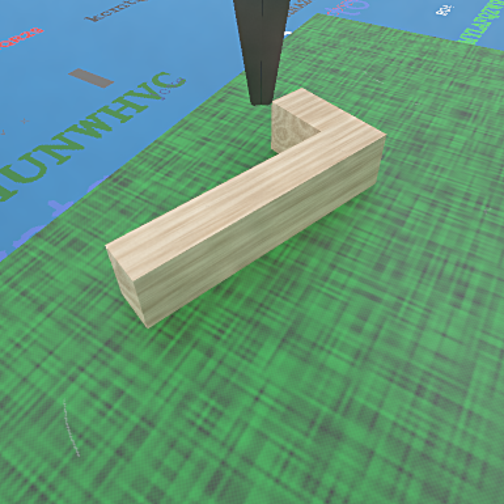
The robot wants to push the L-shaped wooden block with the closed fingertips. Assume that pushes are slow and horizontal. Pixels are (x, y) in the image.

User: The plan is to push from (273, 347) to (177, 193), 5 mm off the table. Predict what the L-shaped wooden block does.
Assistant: It slides, and turns clockwise by about 40° (seen from above).
